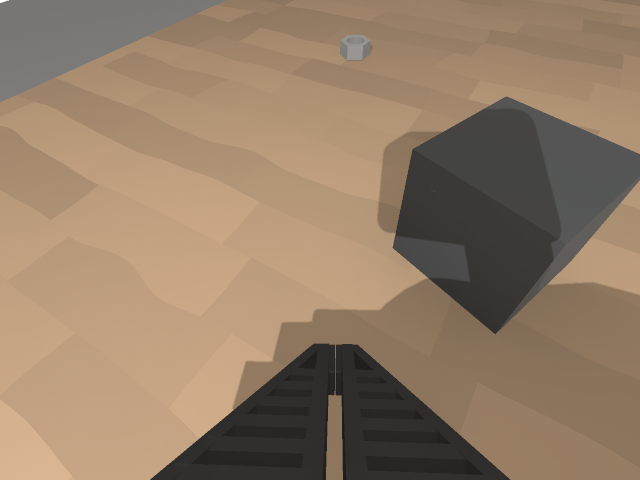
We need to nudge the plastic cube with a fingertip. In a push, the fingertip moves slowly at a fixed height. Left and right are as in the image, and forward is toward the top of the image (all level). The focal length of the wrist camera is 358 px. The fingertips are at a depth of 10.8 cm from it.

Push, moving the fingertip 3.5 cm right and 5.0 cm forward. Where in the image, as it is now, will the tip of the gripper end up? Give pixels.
(422, 227)

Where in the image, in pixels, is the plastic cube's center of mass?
(501, 212)

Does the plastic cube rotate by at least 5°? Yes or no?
Yes
